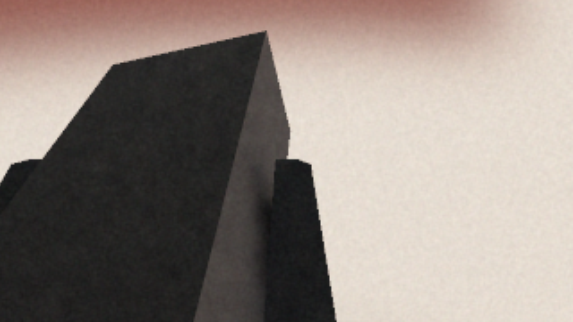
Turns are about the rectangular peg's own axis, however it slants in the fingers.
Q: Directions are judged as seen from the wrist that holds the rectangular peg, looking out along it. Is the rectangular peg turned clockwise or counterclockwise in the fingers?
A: counterclockwise
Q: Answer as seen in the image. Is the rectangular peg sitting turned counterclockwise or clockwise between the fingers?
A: counterclockwise
